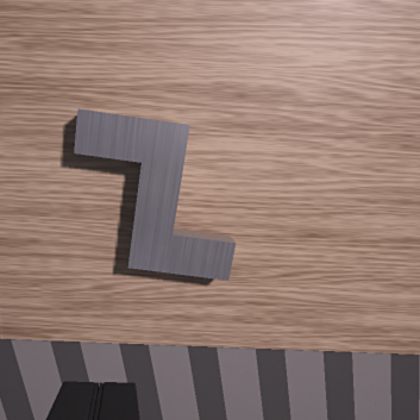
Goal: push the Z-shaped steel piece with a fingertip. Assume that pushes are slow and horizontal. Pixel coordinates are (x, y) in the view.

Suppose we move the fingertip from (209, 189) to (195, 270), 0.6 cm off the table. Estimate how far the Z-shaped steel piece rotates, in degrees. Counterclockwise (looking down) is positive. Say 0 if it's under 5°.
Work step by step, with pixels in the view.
In the view, it goes mostly down.
The center of mass is at (157, 197).
The push's line passes right of the center of mass.
Pushing down, right of the center of mass, turns it clockwise.
Answer: -16
